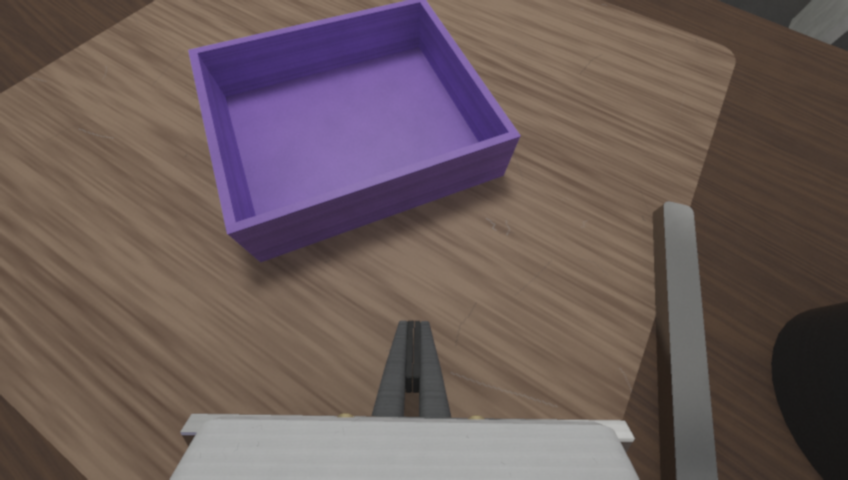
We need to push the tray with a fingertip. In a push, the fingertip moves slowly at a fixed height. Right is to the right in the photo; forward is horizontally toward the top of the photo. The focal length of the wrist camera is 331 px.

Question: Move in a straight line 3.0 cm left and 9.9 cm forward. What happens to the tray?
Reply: It slides along with almost no turn.

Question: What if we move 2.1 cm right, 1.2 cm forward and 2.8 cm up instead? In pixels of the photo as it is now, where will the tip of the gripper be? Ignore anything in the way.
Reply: (474, 281)
